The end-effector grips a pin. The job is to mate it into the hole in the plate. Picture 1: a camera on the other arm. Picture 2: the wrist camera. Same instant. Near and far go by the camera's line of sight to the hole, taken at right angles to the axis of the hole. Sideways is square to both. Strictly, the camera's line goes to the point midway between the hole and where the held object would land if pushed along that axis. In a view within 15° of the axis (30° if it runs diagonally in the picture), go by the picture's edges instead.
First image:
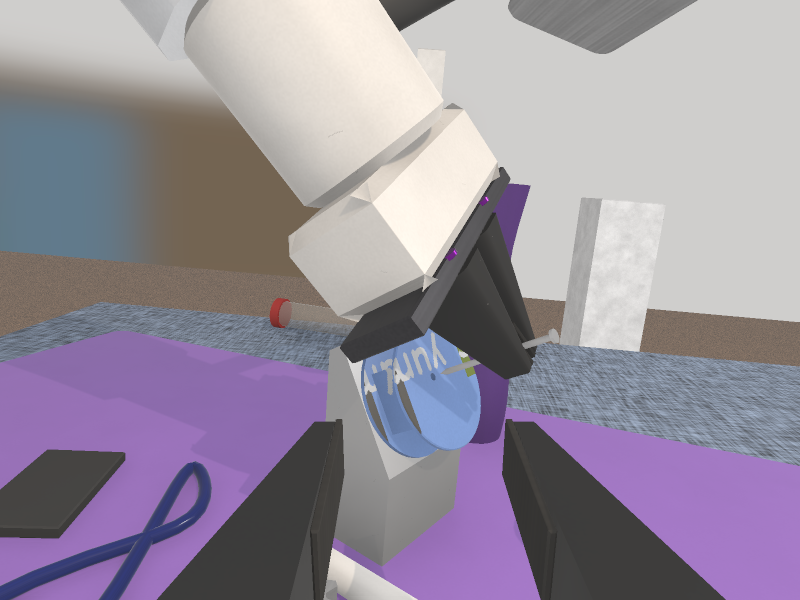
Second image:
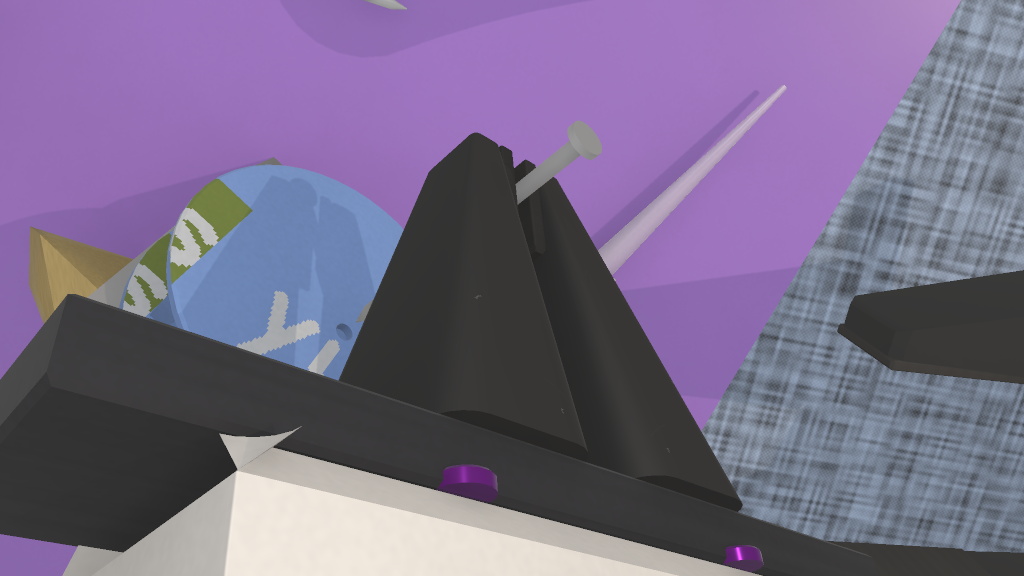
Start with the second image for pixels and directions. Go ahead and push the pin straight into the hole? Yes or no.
Yes. It's lined up and straight, so slide it straight in.
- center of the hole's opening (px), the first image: (433, 376)
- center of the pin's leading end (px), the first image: (440, 373)
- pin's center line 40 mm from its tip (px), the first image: (539, 340)
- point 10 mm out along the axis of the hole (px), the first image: (455, 369)
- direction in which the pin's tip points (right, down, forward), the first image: [-0.72, 0.34, 0.60]
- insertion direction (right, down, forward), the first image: [-0.72, 0.34, 0.60]
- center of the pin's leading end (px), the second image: (357, 321)
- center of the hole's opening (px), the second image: (344, 332)
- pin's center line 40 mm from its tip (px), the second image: (554, 164)
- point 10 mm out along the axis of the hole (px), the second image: (384, 299)
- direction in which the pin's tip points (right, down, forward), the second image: [-0.67, 0.47, 0.57]
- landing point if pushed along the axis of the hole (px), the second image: (343, 332)
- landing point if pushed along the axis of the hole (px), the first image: (433, 376)
